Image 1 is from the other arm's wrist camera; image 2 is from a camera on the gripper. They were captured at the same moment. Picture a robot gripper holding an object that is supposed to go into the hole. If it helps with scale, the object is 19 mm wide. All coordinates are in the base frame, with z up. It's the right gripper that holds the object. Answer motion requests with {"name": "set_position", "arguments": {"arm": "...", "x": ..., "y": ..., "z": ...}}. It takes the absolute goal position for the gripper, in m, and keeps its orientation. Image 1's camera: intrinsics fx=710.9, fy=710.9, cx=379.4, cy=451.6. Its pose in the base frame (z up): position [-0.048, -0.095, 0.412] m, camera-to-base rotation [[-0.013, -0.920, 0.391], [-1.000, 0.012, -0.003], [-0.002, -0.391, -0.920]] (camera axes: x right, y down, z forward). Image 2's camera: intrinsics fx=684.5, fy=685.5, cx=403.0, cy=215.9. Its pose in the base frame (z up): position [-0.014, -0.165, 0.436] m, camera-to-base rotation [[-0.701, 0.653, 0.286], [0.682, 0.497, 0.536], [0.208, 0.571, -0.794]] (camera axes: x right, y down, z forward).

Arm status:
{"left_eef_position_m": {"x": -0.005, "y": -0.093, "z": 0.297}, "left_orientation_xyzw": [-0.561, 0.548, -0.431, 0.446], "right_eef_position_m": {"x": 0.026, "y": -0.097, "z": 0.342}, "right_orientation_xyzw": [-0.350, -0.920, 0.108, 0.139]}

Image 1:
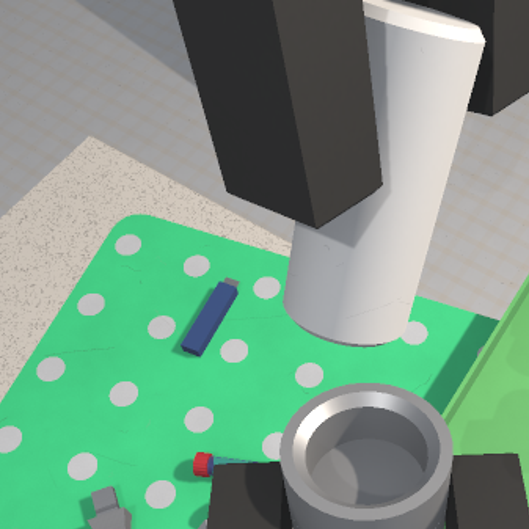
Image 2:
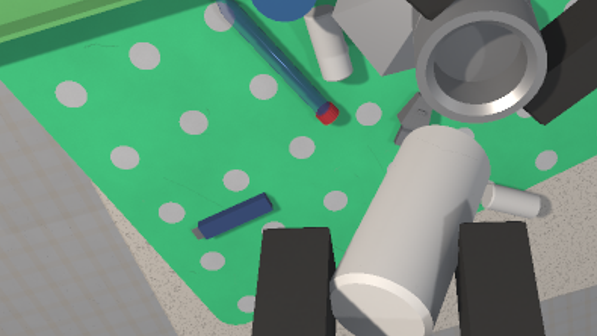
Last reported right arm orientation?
[-0.350, -0.920, 0.108, 0.139]

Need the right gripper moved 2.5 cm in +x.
{"name": "set_position", "arguments": {"arm": "right", "x": 0.051, "y": -0.097, "z": 0.342}}

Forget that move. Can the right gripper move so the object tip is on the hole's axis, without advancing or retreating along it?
{"name": "set_position", "arguments": {"arm": "right", "x": 0.013, "y": -0.100, "z": 0.345}}
